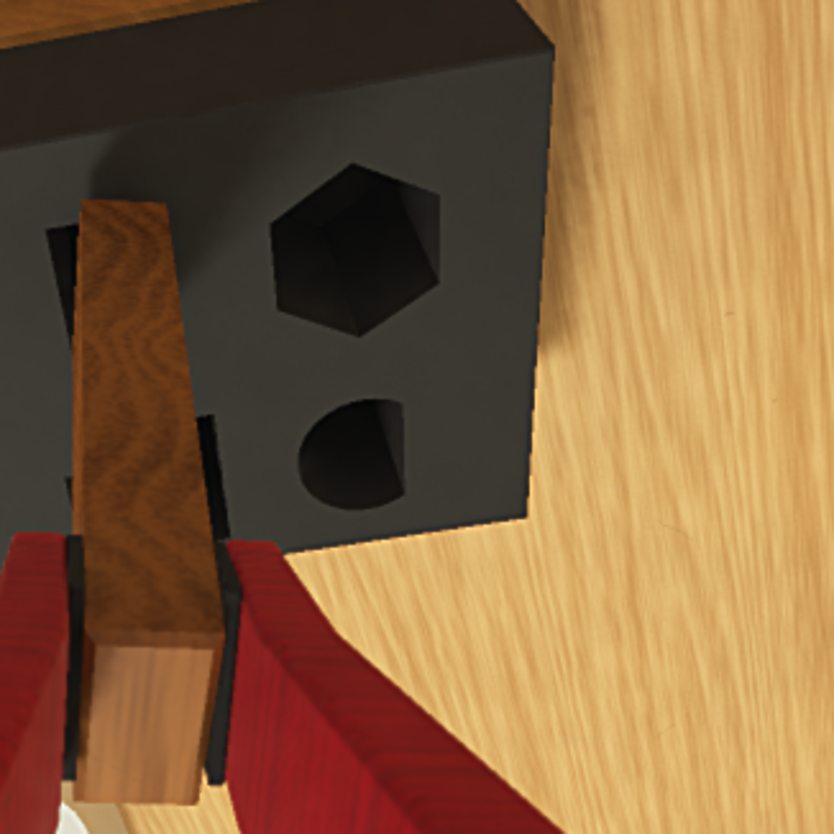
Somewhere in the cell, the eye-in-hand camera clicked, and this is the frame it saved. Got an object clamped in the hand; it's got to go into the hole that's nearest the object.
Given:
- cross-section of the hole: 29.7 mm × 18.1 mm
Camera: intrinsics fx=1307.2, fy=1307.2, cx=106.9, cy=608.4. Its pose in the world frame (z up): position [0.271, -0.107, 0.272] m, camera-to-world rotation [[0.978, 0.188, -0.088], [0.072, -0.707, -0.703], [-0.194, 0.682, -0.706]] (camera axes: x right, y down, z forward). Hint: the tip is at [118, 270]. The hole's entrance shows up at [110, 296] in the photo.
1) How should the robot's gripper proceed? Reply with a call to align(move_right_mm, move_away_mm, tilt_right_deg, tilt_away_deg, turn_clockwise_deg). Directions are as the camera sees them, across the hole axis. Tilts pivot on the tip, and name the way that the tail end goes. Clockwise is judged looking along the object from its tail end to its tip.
align(-1.8, 7.2, 1, 2, -13)

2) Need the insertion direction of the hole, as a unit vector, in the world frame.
[-0.22, -0.06, -0.97]

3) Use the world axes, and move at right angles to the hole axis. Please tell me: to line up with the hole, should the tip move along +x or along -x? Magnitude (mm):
-x, 0.6 mm

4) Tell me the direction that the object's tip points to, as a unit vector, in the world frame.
[-0.21, -0.09, -0.97]

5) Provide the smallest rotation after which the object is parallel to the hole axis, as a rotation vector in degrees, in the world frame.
[2, 1, -1]
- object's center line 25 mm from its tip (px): [122, 338]
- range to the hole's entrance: 24.4 cm
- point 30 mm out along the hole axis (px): [116, 385]
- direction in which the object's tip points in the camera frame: [-0.02, -0.64, 0.77]

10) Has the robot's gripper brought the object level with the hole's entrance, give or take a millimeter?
no
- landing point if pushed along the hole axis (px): [117, 258]
